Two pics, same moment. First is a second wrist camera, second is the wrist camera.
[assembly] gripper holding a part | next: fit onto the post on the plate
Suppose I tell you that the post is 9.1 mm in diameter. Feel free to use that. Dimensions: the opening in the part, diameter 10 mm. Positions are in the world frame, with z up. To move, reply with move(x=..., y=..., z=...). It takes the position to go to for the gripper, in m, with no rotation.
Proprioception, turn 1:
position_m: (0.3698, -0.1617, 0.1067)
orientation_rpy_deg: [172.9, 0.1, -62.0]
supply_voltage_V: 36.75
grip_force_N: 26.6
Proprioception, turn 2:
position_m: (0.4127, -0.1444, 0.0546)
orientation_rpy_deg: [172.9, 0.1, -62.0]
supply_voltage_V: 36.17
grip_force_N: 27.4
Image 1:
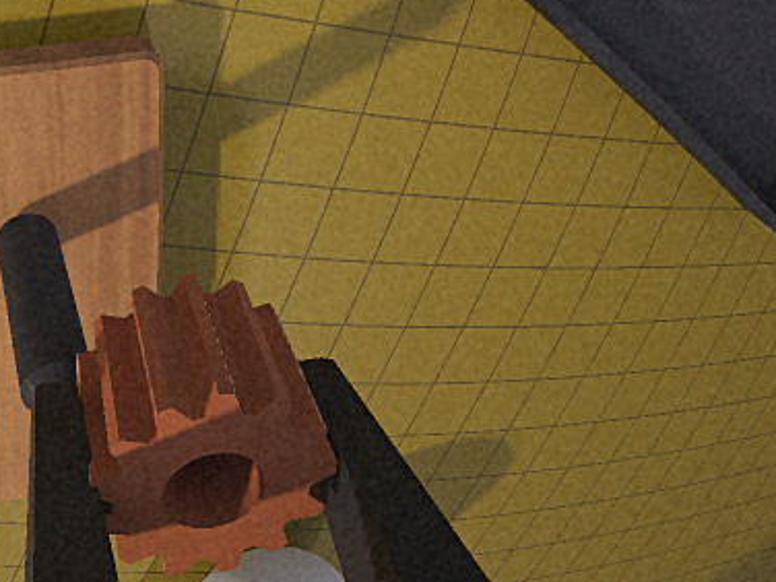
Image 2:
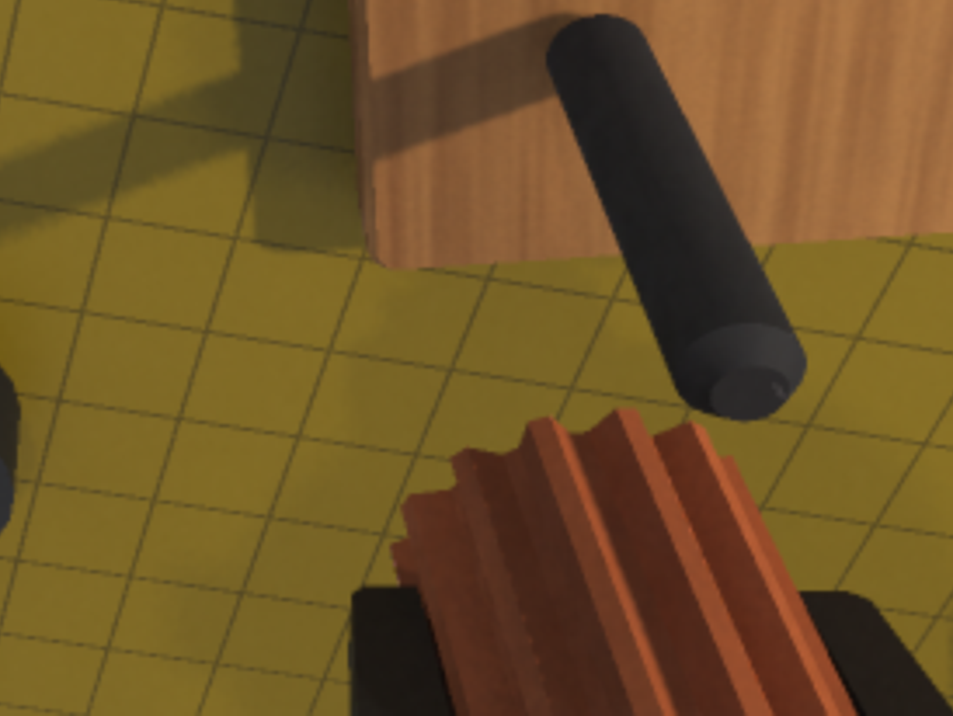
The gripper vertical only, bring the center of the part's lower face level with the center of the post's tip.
move(x=0.4127, y=-0.1444, z=0.0510)
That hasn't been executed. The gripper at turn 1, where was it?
(0.3698, -0.1617, 0.1067)
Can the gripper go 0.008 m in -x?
move(x=0.4047, y=-0.1444, z=0.0546)
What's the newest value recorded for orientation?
[172.9, 0.1, -62.0]
